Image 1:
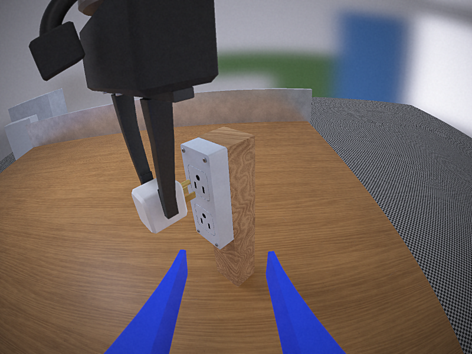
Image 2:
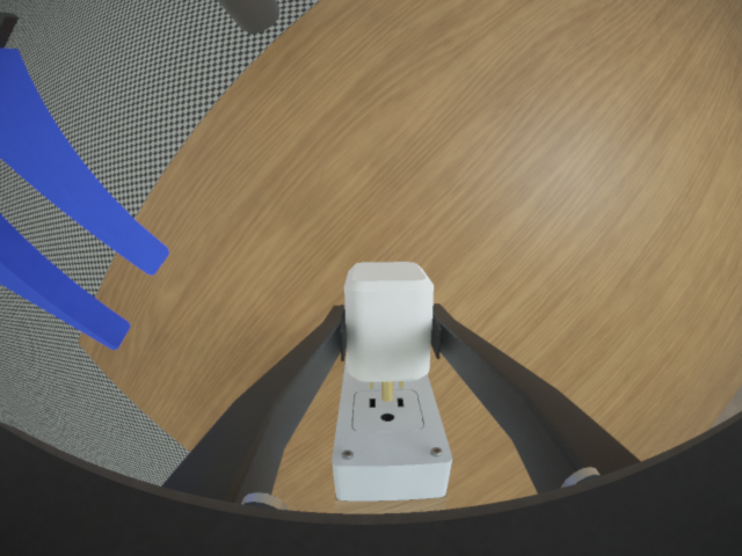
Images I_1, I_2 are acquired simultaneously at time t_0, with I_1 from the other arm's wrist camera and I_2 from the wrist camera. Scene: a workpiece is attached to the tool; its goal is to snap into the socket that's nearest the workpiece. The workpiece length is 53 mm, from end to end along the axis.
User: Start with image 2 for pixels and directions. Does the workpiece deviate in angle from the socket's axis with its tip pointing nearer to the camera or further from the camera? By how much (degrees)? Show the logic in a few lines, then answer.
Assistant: Tip at x=386, y=391
50 mm back along its center line: x=387, y=276
If it were straight, that would be at x=387, y=277
The difference has a component of 0.0 px further from the camera
At about 0.64 px/mm, that's 0.0 / 0.64 = 0.0 mm
Its tail end leans asin(0.0 / 50) = 0° that way
So: 0 degrees
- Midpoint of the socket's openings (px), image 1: x=198, y=183
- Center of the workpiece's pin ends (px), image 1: x=190, y=186
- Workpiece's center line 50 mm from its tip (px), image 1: x=144, y=211
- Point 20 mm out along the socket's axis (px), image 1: x=181, y=192
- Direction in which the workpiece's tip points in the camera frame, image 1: [0.70, -0.40, 0.59]
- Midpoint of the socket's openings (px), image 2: x=386, y=409
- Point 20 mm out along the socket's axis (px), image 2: x=387, y=370
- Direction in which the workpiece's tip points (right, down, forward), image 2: [0.01, 0.97, 0.24]
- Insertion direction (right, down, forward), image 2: [0.01, 0.97, 0.24]
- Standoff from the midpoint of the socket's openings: 9.7 mm
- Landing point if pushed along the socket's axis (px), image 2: x=386, y=410
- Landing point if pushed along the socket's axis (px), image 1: x=198, y=182
